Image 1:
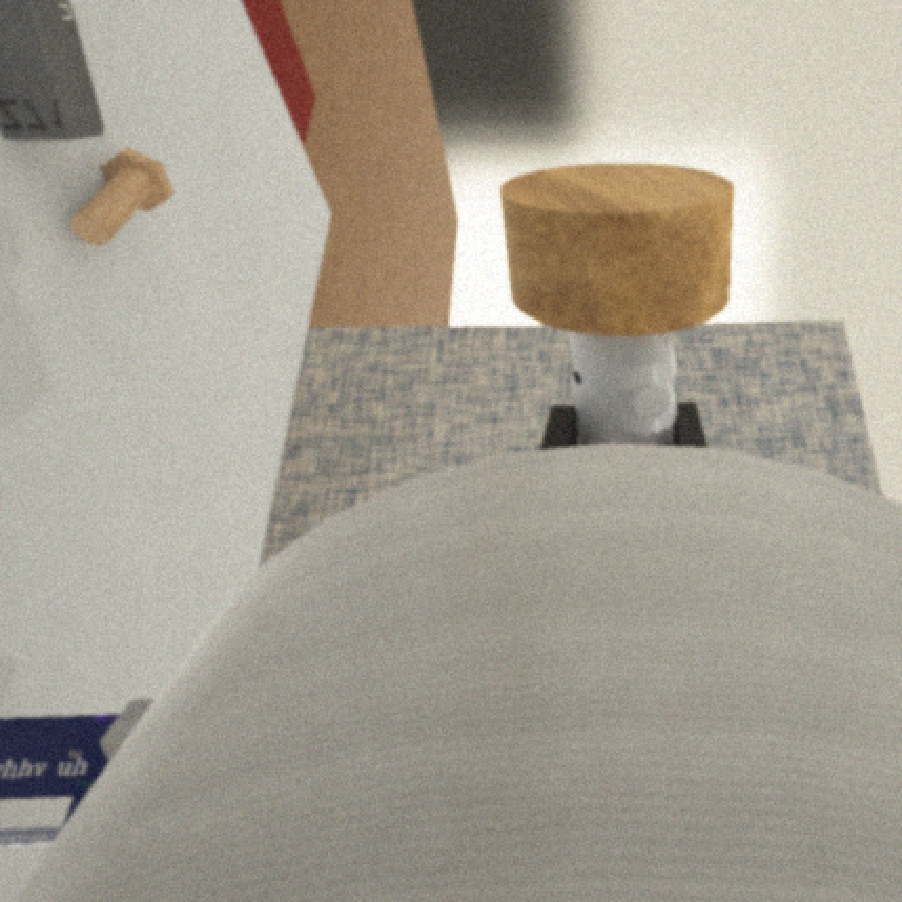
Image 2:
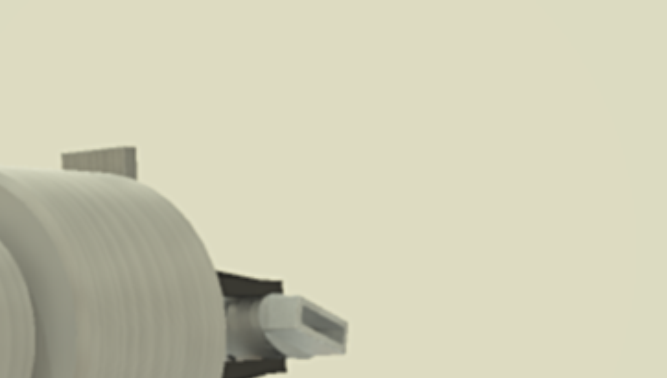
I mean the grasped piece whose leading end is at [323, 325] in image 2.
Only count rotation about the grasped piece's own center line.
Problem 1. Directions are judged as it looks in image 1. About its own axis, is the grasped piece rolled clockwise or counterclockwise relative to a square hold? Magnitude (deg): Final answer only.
counterclockwise, 16.5°
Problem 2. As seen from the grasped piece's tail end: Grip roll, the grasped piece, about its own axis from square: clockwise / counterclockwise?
counterclockwise
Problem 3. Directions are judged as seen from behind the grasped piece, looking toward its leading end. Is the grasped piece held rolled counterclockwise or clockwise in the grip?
counterclockwise
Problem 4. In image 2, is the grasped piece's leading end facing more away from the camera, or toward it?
toward
